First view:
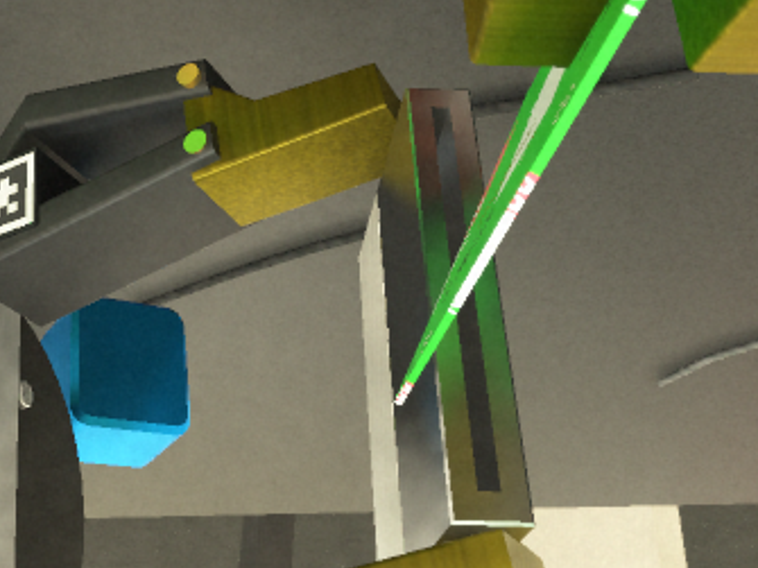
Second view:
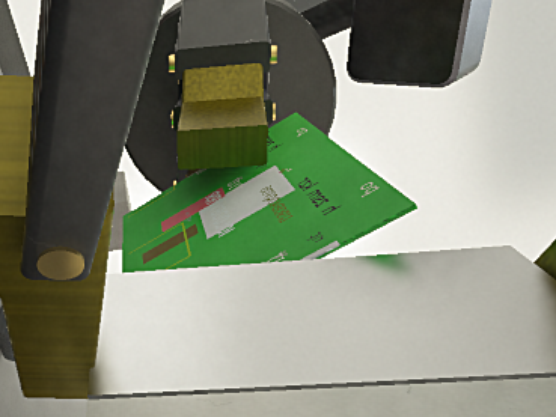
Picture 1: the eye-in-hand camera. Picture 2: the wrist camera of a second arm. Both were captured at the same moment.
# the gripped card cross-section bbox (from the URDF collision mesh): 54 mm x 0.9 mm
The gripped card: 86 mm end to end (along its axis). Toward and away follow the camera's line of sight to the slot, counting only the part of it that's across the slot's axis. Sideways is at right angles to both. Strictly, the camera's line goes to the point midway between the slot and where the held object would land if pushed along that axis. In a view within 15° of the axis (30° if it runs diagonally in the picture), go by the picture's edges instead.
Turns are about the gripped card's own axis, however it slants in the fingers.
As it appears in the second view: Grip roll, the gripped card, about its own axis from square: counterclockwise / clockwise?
Counterclockwise

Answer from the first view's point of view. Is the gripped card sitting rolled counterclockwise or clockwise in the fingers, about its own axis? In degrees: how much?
27° clockwise

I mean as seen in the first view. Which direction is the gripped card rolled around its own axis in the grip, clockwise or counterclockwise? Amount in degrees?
27° clockwise

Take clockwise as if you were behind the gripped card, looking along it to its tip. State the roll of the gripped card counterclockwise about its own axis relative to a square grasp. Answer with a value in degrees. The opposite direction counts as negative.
-27
